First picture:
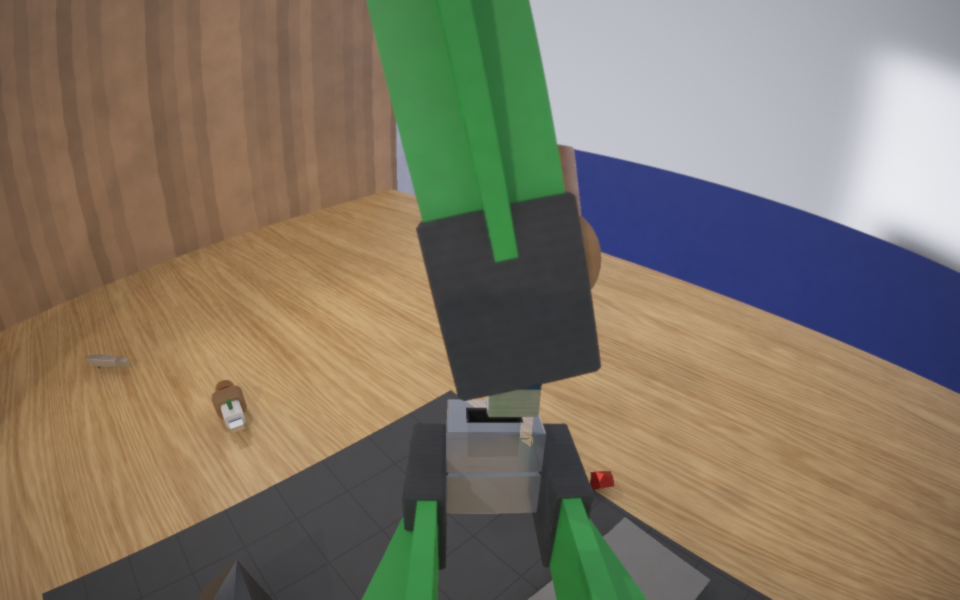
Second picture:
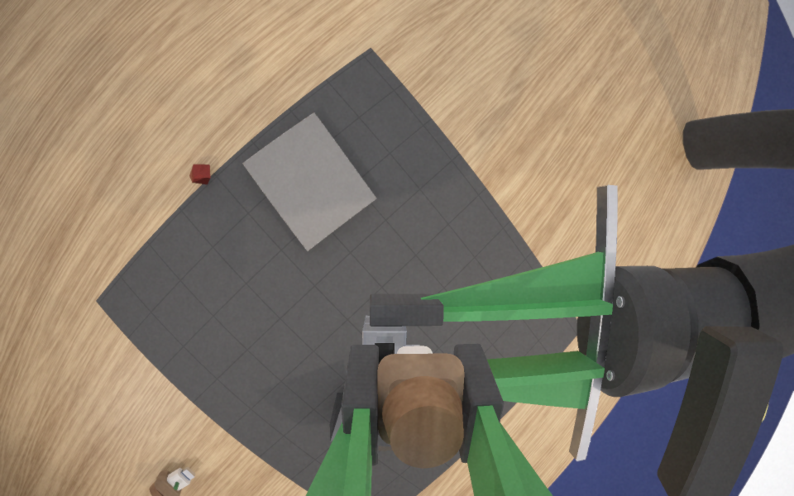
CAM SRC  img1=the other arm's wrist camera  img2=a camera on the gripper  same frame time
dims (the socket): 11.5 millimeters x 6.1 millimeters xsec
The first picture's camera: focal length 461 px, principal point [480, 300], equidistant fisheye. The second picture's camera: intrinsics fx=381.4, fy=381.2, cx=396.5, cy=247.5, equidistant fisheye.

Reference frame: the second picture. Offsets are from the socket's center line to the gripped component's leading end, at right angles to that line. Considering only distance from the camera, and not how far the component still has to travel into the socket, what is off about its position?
It is too close to the camera

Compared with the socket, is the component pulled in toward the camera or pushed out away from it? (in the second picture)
Pulled in

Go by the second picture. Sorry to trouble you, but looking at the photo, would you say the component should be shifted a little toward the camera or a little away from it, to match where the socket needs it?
away

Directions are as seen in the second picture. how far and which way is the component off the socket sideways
9.7 mm right

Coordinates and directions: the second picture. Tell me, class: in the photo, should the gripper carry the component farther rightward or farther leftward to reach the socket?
It should carry it farther leftward.
